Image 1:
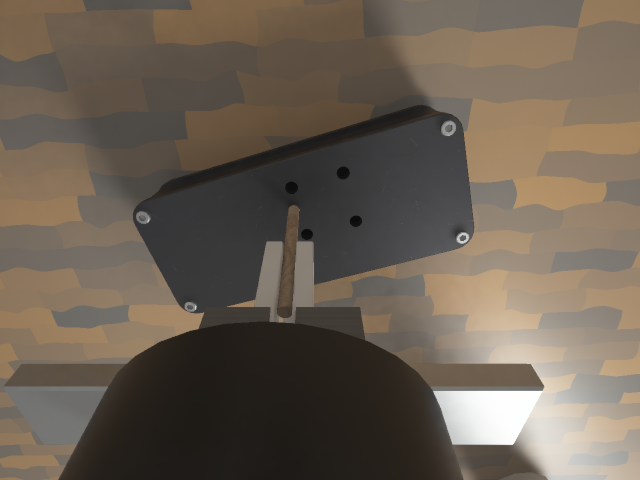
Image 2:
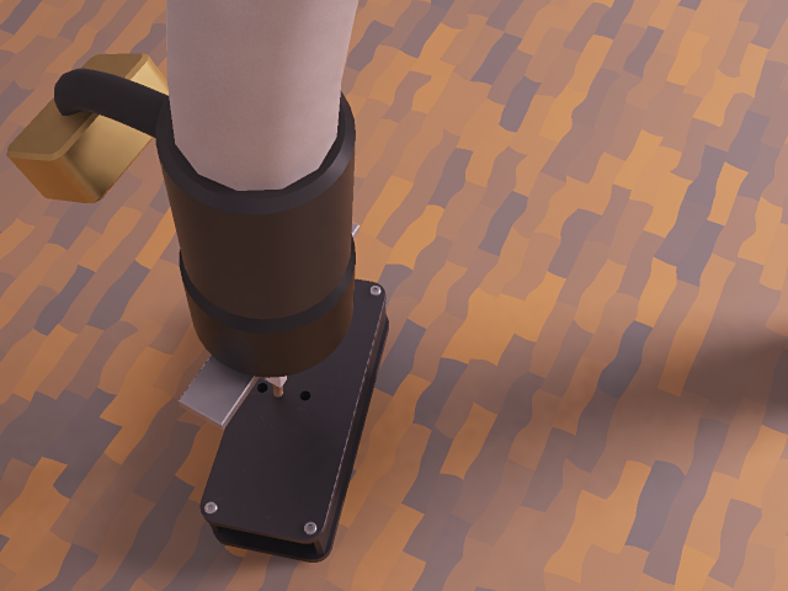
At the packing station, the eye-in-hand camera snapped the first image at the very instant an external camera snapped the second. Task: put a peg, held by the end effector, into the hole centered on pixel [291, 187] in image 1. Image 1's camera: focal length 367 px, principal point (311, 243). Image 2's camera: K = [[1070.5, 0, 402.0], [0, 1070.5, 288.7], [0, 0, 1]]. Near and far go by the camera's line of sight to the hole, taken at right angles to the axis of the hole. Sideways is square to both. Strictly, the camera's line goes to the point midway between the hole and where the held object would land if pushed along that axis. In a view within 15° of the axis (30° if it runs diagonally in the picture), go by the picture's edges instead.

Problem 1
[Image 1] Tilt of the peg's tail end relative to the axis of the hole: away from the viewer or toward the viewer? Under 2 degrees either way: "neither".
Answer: Away
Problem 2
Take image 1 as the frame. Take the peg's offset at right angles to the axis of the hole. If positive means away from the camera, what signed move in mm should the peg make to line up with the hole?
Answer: -8.1 mm
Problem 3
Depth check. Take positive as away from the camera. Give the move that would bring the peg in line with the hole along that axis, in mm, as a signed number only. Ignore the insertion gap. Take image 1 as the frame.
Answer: -8.1
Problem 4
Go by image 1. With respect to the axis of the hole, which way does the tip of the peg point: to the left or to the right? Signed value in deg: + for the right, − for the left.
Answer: -1
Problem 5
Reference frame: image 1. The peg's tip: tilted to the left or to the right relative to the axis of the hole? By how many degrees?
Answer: Left, 1 degree
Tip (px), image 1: (293, 210)
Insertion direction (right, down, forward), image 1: [0.00, -0.44, 0.90]
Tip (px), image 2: (278, 392)
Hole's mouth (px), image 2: (262, 387)
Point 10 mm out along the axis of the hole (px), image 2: (258, 377)
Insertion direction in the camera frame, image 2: [0.04, 0.52, 0.85]
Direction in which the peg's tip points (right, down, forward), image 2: [-0.06, 0.47, 0.88]
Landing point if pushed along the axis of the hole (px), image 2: (278, 394)
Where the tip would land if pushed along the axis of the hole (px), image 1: (294, 208)
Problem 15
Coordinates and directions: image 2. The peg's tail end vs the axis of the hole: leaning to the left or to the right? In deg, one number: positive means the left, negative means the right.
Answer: -5
